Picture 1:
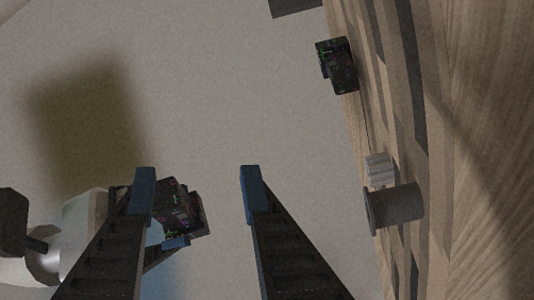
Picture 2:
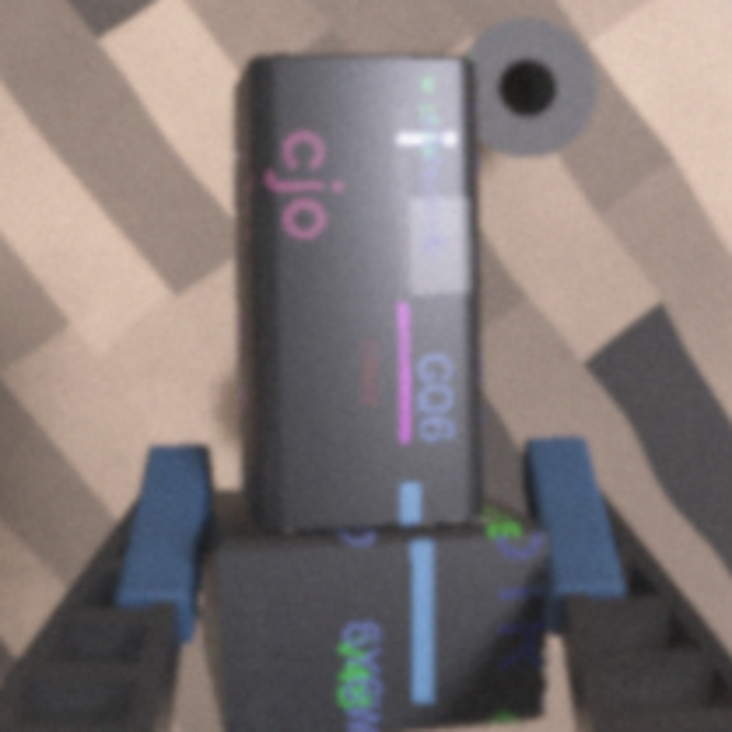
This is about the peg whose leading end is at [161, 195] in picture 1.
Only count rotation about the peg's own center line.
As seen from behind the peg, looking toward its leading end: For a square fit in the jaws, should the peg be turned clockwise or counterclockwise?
Counterclockwise
